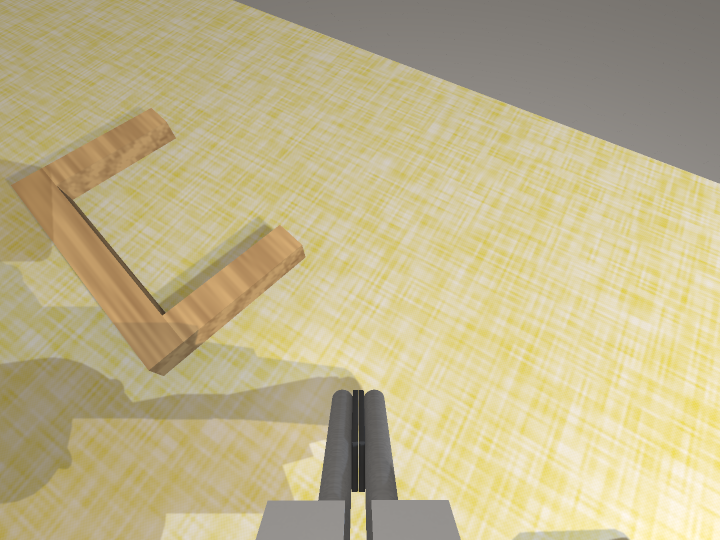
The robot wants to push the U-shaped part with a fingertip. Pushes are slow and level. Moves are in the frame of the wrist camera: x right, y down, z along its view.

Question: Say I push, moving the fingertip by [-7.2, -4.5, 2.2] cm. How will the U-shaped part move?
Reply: It slides along with almost no turn.
